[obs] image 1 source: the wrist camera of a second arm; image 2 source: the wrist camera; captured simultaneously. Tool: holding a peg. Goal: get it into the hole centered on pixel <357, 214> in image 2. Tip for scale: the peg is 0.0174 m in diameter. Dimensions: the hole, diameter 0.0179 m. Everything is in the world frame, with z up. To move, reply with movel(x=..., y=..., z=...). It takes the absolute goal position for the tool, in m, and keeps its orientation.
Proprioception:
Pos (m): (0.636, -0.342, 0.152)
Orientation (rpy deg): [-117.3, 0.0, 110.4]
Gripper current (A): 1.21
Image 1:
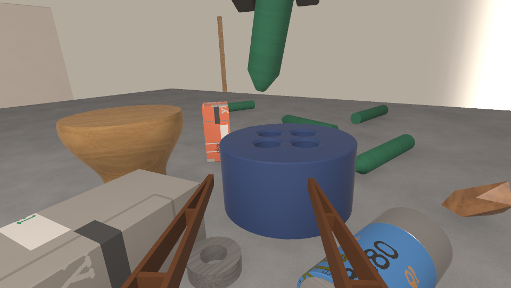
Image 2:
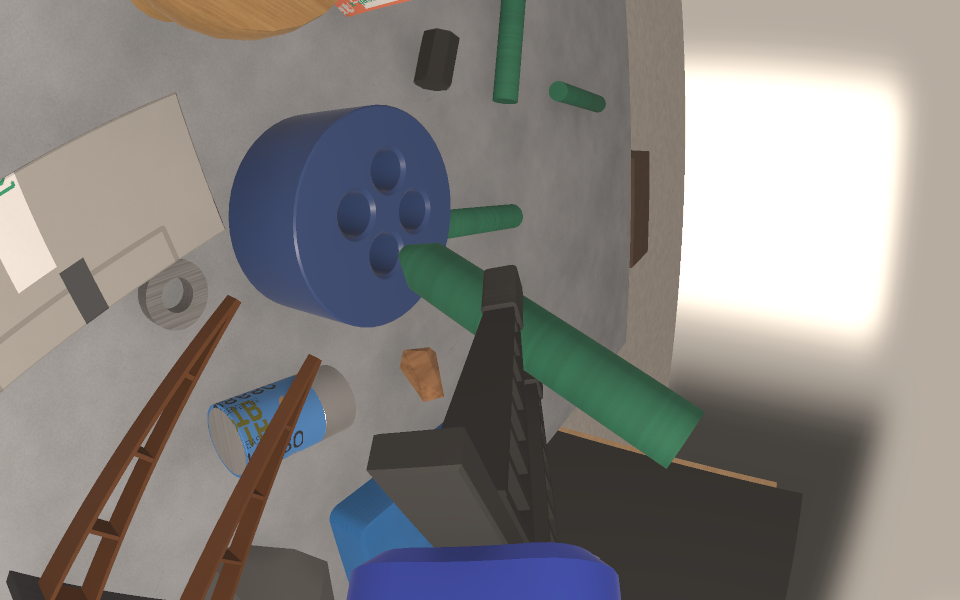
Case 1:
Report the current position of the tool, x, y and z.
(0.636, -0.342, 0.152)
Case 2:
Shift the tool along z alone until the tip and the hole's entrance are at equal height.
movel(x=0.636, y=-0.342, z=0.116)
